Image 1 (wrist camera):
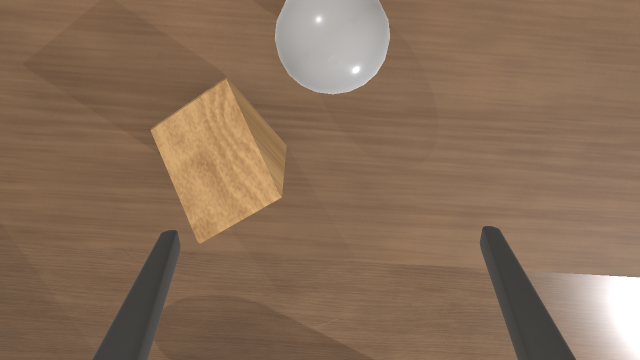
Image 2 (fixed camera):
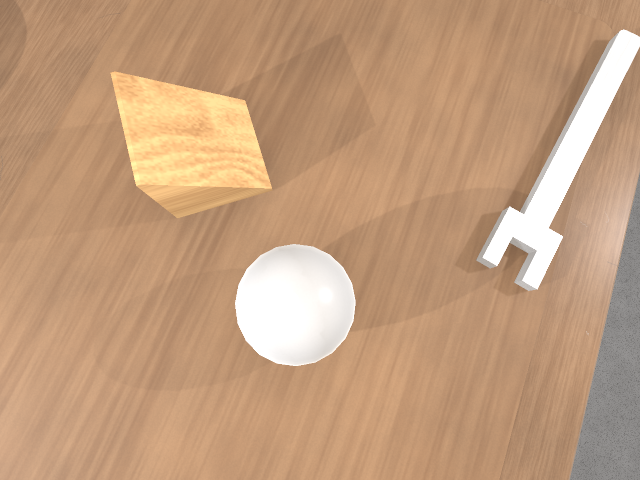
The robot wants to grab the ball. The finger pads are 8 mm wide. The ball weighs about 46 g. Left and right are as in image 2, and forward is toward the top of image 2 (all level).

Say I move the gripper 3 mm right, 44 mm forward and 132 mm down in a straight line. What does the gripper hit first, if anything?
The ball
